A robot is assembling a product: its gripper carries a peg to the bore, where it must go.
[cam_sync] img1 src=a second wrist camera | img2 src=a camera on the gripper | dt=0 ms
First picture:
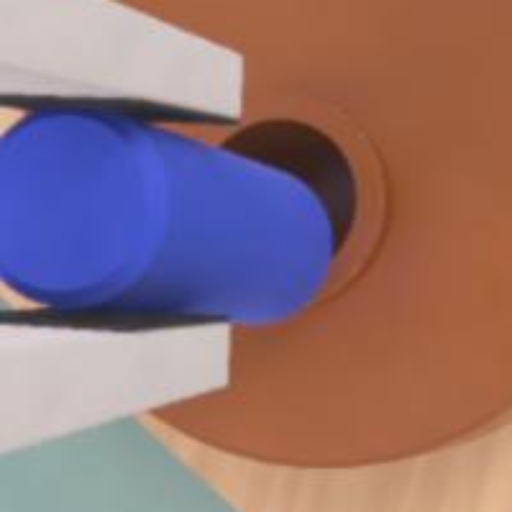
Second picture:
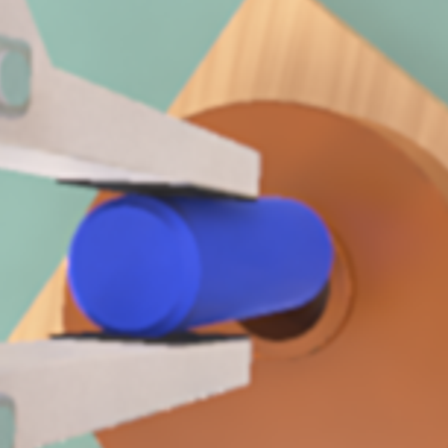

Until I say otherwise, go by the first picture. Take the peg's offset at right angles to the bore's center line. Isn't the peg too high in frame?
No
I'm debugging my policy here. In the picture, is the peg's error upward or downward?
Downward
